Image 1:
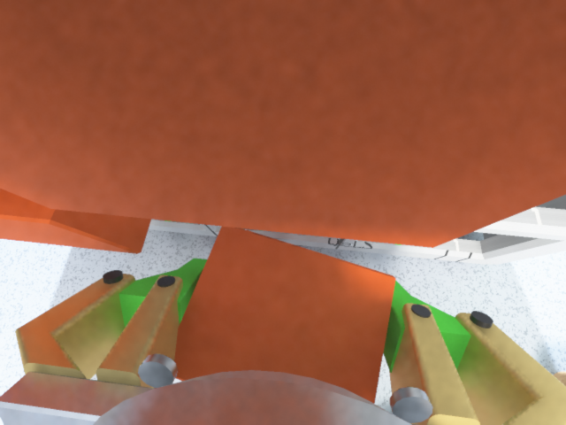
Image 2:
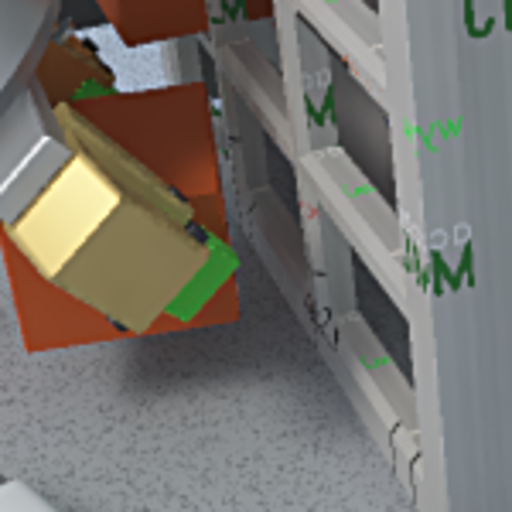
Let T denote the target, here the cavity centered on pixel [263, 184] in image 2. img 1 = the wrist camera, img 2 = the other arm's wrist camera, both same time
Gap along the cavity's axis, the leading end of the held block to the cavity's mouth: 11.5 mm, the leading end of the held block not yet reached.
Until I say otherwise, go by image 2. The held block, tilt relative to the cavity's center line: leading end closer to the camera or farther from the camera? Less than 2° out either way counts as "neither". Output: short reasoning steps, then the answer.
If it were straight, the held block would be seen about 80° from end-on
It's seen about 91° from end-on
Its back end leans 91 - 80 = 11° farther from the camera, so its leading end points closer to the camera
So: Closer
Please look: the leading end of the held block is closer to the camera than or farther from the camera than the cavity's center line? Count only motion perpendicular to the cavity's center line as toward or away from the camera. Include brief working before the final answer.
Image 2: leading end at (222, 194), cavity at (263, 184)
Image 1: leading end at (303, 256), cavity at (275, 227)
Let g be the gap along the axis, d the offset away from image 2's camera, and s the offset downward in image 2
s ≈ 0.1 mm
In image 2 it looks 8.7 mm out along the axis: 0.98 g + 0.2 d = 8.7
In image 1 it looks 11.0 mm across the axis (right is positive): -0.84 d + 0.54 s = 11.0
Solving: g = 11.5 mm, d = -13.0 mm
So: Closer
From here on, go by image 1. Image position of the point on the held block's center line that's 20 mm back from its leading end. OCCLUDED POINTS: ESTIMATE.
(285, 315)
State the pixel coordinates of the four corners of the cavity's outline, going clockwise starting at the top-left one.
(194, 206), (354, 222), (337, 243), (218, 230)
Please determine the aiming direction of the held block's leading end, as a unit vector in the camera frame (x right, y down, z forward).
[0.31, -0.90, 0.32]
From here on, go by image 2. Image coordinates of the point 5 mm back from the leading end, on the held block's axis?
(198, 198)
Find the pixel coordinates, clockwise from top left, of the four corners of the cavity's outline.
(222, 77), (293, 174), (309, 301), (239, 192)
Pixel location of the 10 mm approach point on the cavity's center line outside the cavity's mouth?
(219, 195)
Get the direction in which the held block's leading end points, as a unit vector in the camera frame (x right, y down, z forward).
[0.99, -0.15, 0.04]
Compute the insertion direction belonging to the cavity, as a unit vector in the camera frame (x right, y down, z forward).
[0.95, -0.24, 0.21]
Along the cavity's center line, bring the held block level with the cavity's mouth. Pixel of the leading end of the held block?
(276, 181)
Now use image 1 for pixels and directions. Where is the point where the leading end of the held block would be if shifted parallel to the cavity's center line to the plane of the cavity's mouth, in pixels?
(306, 225)
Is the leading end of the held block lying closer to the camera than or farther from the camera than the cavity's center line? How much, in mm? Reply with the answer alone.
6.3 mm closer
